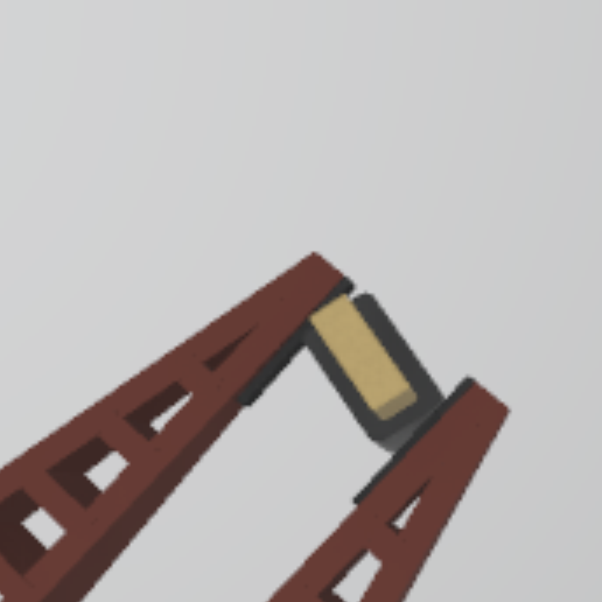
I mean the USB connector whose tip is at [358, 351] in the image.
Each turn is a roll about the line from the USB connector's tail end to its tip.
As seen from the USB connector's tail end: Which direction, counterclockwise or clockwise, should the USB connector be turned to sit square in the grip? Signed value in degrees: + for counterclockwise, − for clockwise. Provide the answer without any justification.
-15
